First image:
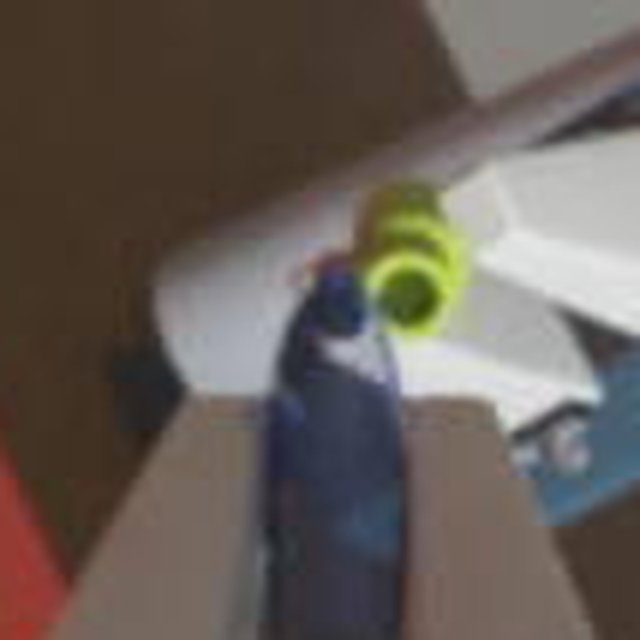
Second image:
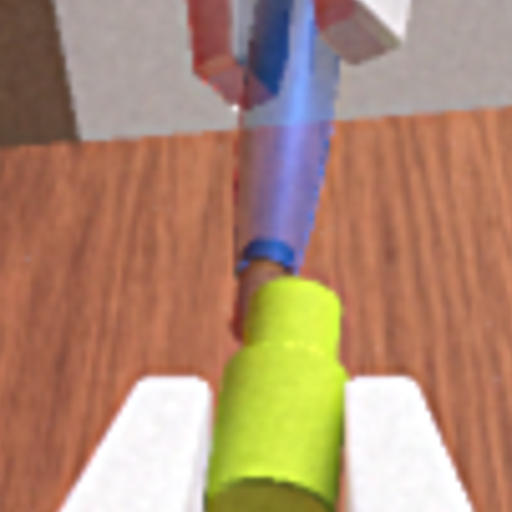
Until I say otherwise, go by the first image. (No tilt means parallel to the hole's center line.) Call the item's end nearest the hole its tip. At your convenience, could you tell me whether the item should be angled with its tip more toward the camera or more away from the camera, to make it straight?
Away

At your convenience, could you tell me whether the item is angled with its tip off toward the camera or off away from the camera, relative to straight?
Toward

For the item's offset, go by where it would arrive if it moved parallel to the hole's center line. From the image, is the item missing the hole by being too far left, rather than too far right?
Yes

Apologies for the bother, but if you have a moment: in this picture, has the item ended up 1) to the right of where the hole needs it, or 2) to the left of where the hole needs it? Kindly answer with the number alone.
2

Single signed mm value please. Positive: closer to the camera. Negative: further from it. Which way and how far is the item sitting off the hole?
2

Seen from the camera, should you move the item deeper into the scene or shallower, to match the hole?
Deeper

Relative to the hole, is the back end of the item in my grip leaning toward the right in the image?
Yes
